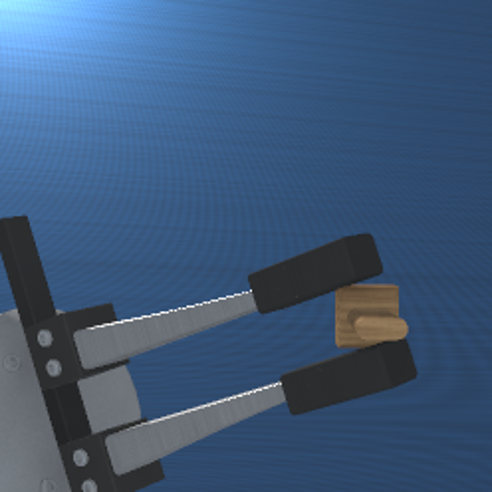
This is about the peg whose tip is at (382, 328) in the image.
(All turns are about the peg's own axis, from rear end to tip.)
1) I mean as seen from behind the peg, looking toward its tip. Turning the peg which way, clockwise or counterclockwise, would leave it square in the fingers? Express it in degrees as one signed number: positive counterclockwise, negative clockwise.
-17.8
